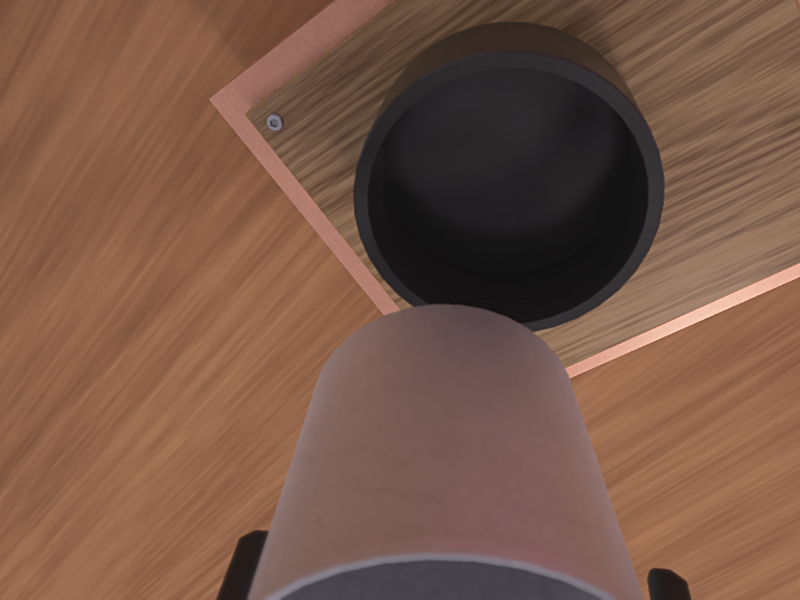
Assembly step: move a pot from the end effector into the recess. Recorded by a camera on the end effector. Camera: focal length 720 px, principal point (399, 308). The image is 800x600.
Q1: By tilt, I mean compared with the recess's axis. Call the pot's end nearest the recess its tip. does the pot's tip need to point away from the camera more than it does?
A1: no
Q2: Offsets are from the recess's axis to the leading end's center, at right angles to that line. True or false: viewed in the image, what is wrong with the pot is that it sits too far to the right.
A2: False
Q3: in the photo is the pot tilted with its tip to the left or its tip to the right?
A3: left
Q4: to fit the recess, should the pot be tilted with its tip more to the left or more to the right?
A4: right
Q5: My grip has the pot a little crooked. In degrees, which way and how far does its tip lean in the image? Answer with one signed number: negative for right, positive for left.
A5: 4°
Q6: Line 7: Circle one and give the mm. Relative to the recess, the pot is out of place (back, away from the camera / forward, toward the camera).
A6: Back, away from the camera, 30.9 mm
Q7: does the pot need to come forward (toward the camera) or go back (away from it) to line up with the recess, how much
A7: forward, 30.9 mm
